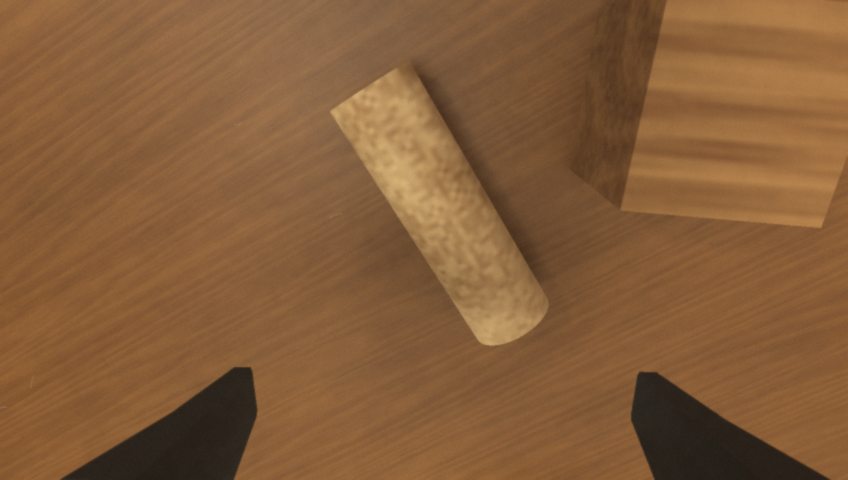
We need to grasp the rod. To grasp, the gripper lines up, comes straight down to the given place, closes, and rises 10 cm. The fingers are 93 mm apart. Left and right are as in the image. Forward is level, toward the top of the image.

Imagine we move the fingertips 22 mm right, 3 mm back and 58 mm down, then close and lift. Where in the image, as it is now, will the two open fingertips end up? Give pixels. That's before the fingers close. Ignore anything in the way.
(371, 299) and (635, 302)

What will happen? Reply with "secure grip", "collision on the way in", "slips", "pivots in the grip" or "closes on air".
slips

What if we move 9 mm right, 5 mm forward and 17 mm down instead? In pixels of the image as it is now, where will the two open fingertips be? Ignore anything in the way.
(304, 337) and (645, 340)
